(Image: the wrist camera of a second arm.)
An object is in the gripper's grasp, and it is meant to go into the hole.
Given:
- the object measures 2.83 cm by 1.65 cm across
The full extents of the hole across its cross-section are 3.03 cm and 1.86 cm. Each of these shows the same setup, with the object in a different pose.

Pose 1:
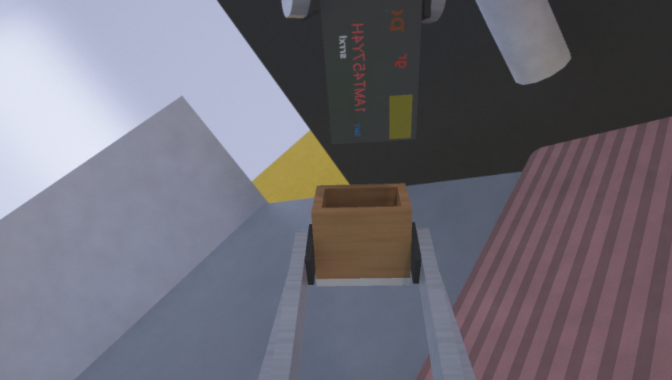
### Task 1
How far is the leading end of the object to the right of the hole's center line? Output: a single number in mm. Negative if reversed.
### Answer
4.5
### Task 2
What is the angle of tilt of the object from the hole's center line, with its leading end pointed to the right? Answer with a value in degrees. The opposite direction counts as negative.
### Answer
1
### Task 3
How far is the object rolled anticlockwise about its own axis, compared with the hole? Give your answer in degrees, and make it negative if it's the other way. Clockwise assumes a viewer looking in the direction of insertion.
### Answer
2
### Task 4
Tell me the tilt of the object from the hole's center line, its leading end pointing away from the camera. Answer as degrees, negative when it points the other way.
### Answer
12
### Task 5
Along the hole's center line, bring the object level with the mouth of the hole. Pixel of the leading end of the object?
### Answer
(372, 206)

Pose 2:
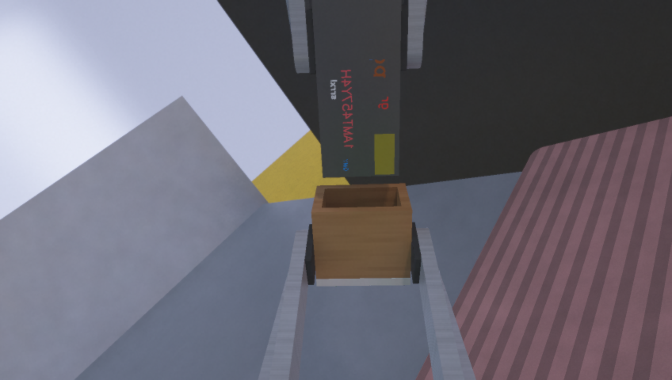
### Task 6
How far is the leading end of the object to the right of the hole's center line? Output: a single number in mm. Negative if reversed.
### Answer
0.0
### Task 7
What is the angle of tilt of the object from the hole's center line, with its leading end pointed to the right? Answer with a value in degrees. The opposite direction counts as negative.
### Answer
0
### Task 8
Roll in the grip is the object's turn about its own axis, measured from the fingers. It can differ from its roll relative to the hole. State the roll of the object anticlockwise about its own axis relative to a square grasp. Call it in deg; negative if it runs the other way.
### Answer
0
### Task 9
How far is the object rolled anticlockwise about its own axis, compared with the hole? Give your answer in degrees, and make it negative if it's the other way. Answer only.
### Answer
0
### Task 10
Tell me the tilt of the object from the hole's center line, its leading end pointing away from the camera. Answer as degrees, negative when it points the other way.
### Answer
0
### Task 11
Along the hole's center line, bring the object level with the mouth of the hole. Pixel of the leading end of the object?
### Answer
(361, 196)

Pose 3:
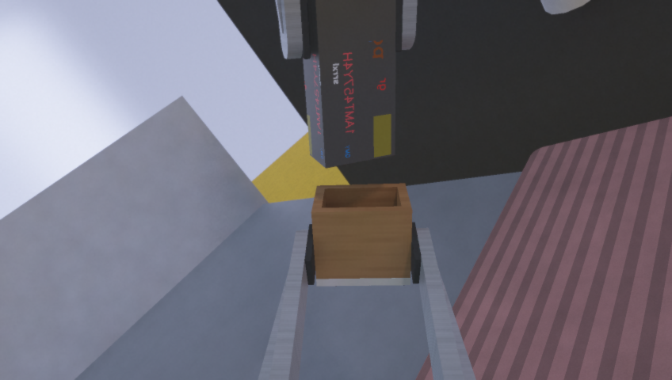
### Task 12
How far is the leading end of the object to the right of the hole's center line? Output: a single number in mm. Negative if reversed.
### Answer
-3.1
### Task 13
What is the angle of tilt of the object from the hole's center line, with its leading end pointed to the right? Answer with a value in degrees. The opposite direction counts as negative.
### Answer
0
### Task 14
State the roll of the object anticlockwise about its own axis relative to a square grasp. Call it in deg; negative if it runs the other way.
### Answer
7
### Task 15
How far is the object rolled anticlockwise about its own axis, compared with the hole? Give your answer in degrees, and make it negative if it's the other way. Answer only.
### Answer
25
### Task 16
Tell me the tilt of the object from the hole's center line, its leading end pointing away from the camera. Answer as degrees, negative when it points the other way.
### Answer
0
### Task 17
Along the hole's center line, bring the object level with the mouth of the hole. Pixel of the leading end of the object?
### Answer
(353, 197)

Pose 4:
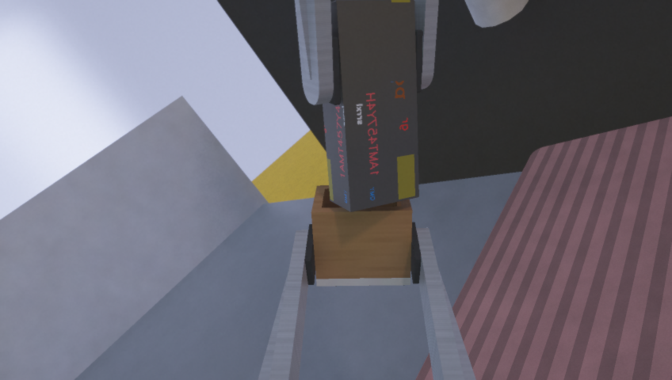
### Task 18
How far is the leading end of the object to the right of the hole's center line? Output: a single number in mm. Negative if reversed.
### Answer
5.0
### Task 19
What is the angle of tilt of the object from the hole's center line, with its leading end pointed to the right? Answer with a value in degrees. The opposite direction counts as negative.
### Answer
2
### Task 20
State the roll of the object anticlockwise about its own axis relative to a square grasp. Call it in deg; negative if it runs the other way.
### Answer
0
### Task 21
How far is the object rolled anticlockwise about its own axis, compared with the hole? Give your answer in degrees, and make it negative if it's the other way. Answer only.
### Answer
28
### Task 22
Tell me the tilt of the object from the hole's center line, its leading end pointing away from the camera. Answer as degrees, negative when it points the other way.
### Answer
-8
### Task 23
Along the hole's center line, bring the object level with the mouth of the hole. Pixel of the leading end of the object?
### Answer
(374, 209)

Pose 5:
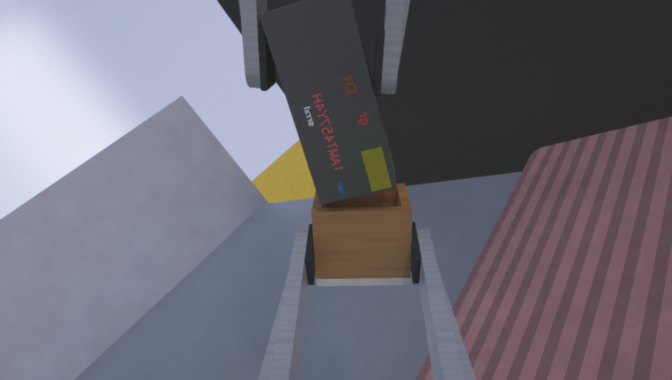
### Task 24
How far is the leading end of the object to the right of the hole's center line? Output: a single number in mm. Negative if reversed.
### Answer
-0.7
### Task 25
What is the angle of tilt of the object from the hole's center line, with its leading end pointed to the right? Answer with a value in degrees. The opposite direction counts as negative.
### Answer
13
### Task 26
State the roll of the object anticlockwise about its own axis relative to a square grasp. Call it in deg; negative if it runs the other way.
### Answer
0
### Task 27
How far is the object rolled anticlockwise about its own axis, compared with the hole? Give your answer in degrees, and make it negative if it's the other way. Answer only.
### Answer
-2
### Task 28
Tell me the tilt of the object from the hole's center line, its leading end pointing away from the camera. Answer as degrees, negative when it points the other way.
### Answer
0
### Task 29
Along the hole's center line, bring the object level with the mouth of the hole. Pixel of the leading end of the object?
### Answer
(359, 205)

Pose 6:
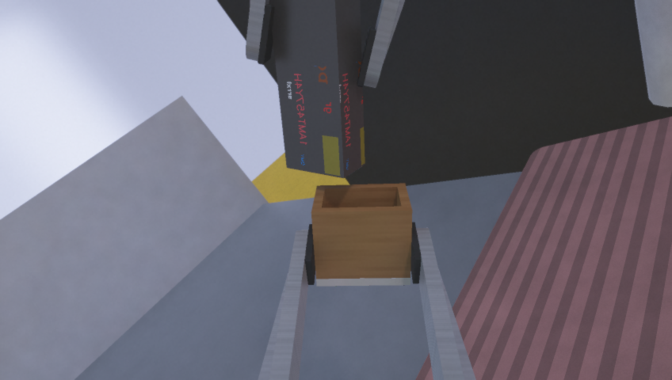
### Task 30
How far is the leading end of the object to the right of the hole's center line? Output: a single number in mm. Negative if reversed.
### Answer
-13.9
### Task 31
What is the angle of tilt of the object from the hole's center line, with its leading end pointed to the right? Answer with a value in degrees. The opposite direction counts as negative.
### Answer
1
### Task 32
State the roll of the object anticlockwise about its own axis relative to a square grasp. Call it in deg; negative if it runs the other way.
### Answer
-30
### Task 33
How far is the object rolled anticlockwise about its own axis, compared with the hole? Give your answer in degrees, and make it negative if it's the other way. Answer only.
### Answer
-30
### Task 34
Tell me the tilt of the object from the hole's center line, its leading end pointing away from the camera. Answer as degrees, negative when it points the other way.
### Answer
0
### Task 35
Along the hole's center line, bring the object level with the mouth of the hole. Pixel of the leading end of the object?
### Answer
(326, 186)

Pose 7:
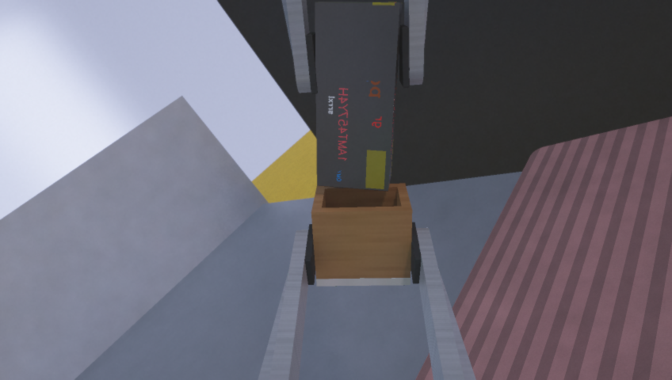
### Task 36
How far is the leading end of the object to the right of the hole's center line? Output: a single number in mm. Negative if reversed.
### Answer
-2.3
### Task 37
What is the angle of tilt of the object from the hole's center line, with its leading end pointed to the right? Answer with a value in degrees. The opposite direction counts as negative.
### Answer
-3
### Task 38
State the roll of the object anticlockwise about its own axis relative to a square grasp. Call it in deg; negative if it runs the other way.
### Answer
-8
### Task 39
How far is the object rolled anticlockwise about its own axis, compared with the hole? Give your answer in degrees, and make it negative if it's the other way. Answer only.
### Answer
-8
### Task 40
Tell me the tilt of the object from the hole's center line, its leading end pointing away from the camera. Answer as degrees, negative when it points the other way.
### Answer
0
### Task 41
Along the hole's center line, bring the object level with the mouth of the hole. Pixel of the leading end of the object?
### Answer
(355, 190)

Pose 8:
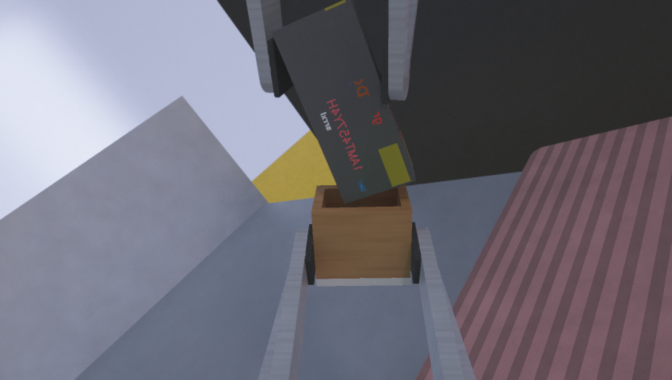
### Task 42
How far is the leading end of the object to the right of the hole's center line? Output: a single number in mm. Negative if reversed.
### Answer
7.5
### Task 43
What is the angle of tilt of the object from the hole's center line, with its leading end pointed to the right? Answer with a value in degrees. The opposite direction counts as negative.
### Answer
20
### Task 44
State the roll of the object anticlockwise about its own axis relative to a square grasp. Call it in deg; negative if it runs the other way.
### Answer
13
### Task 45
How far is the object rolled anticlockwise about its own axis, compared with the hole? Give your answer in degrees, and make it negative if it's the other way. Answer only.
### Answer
-3
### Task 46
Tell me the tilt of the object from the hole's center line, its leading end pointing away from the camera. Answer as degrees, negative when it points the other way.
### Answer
-1
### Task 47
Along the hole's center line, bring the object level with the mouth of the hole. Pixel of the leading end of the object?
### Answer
(380, 196)
